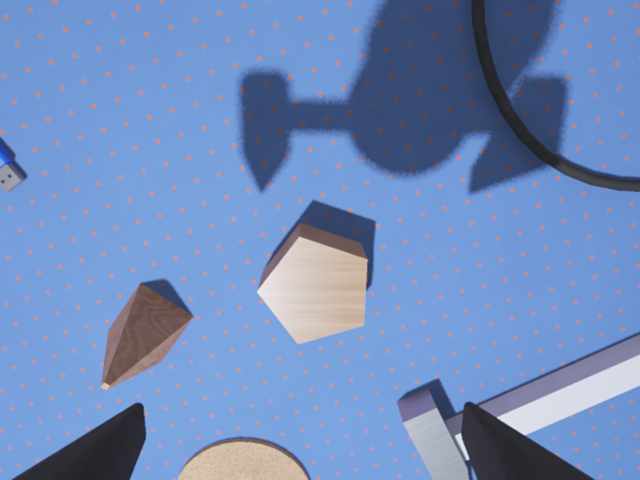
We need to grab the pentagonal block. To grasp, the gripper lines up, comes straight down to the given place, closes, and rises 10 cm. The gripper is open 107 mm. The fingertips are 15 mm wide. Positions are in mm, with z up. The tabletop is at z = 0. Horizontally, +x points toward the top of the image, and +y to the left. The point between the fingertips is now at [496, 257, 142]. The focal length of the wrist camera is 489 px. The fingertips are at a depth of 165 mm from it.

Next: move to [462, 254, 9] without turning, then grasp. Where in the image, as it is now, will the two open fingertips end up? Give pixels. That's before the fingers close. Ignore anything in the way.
[223, 336] and [397, 336]

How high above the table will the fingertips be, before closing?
9 mm

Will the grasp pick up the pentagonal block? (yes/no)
no
